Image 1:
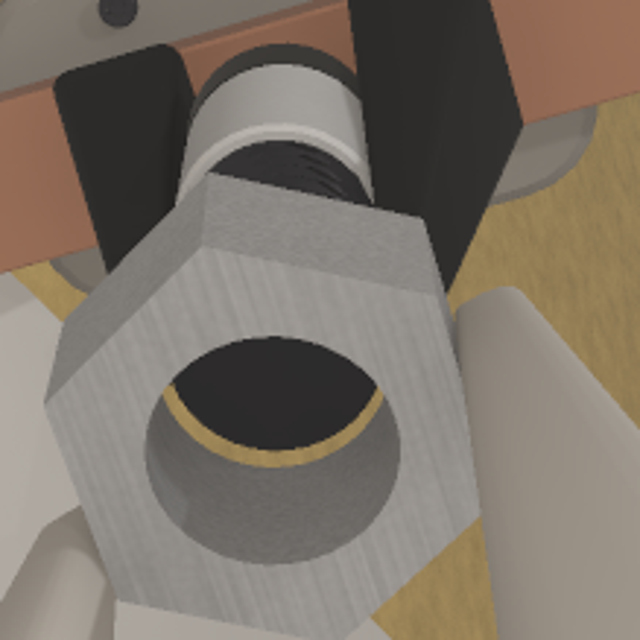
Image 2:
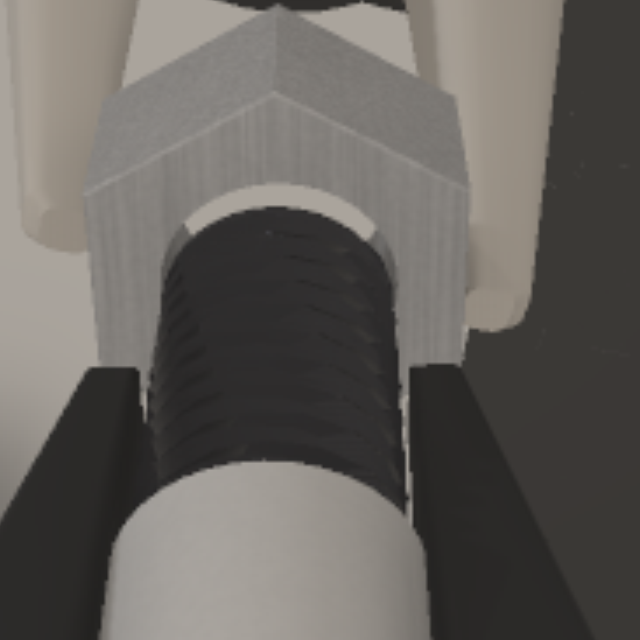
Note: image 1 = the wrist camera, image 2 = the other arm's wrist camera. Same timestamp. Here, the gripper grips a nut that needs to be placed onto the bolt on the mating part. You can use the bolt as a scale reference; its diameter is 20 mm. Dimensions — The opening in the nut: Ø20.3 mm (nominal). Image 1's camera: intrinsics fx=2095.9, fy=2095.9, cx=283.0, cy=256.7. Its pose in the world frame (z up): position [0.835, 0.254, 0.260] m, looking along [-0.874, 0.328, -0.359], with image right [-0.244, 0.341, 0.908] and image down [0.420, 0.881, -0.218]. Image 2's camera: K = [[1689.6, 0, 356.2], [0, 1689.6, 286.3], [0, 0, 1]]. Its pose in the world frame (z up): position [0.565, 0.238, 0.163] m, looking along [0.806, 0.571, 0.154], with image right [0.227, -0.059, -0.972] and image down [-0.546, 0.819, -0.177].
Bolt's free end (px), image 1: [275, 354]
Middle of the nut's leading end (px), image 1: [273, 363]
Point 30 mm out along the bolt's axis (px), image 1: [268, 515]
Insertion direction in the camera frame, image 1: [0.01, -0.35, 0.94]
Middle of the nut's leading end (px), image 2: [279, 286]
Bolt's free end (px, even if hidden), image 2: [277, 298]
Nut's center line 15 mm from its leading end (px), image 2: [281, 197]
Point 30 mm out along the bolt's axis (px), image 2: [282, 123]
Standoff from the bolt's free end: 1.8 mm
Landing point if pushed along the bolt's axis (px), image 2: [279, 298]
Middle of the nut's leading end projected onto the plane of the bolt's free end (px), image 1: [273, 355]
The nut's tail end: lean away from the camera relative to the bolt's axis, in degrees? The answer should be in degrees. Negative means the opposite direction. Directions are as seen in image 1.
1.2
